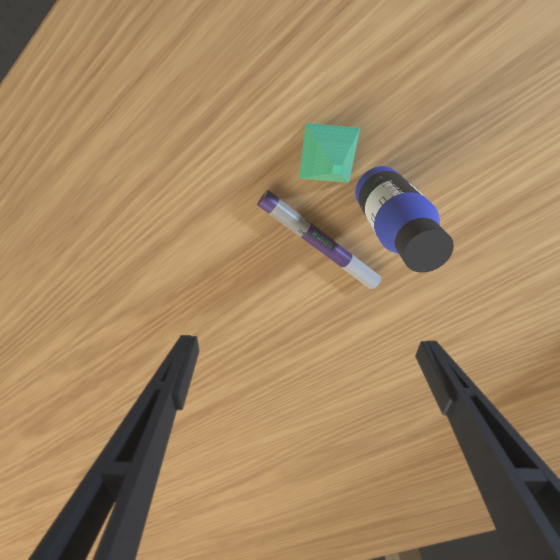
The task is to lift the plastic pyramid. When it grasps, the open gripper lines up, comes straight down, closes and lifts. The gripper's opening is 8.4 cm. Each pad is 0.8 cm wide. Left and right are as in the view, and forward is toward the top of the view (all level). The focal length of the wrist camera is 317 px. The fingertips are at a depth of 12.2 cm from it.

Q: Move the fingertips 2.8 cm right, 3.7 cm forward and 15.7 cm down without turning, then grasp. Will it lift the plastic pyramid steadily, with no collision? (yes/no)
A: yes

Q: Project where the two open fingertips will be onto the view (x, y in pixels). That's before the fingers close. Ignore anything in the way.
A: [275, 150] and [390, 154]

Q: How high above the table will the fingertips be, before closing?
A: 2.8 cm

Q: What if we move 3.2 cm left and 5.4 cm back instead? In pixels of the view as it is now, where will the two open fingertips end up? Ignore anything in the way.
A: [148, 425] and [323, 428]

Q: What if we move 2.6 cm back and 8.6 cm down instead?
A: [232, 276] and [360, 279]

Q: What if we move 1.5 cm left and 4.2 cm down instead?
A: [187, 281] and [356, 285]

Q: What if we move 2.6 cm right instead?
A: [266, 343] and [484, 348]
